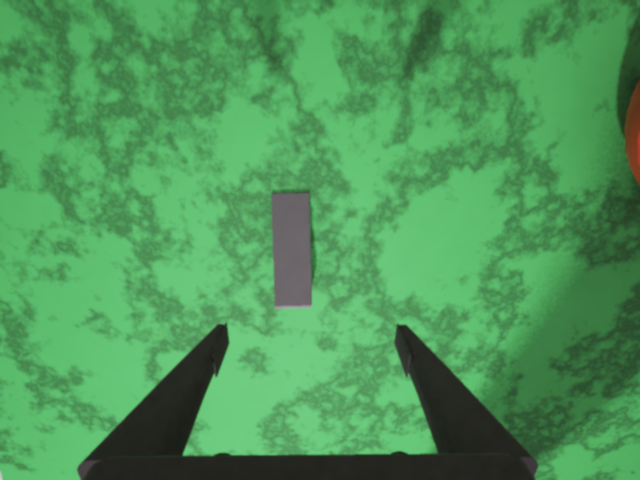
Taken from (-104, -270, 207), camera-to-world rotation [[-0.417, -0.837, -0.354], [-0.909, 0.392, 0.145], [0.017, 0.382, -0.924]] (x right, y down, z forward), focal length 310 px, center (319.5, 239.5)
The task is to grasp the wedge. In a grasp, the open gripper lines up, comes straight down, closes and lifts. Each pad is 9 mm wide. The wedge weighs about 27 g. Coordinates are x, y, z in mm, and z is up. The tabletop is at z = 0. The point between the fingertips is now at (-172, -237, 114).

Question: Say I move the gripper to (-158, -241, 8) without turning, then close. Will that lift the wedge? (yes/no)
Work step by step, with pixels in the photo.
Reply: Open fingertips: (262, 210) and (354, 211)
Their height above the table: 8 mm
Way in: clear.
The fingers overlap it by 1 mm from their tips.
They only catch its edge, so the first finger pushes it aside.
Answer: no
